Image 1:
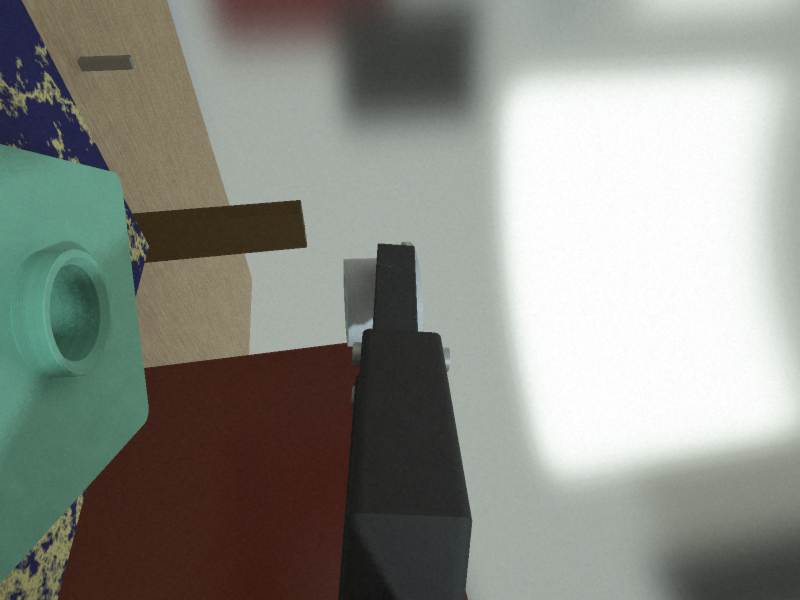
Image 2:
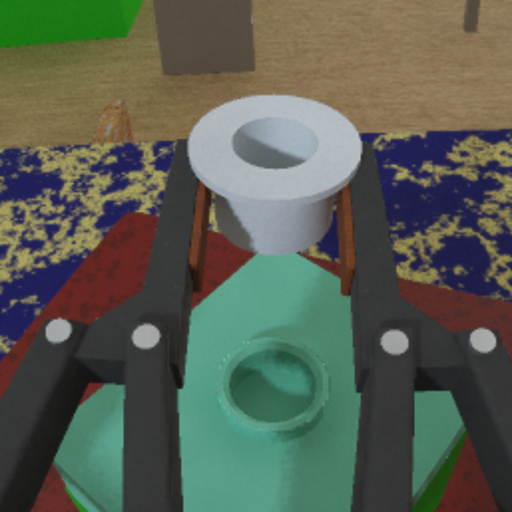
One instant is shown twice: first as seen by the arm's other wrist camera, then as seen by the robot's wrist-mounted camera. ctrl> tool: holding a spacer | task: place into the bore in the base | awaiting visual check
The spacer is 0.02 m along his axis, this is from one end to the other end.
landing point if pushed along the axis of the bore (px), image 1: (80, 313)
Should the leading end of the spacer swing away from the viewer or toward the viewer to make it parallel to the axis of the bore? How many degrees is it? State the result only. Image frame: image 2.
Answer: toward, 0.2°
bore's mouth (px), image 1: (83, 312)
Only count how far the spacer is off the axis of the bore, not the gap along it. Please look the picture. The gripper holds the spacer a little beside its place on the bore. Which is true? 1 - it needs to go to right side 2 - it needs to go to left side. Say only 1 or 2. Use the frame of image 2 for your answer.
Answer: 1
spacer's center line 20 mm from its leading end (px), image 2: (275, 142)
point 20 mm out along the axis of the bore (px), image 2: (274, 345)
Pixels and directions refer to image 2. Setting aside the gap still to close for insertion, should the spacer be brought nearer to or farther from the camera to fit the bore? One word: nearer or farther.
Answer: farther
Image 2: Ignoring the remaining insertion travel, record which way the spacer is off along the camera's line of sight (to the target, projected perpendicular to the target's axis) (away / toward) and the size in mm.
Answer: Toward, 1 mm
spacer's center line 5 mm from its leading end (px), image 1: (362, 302)
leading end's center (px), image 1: (345, 302)
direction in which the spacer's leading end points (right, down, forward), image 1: [-0.99, 0.04, -0.14]
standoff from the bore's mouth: 74 mm
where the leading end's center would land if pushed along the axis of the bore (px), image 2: (269, 385)
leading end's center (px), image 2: (273, 212)
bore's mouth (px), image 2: (272, 381)
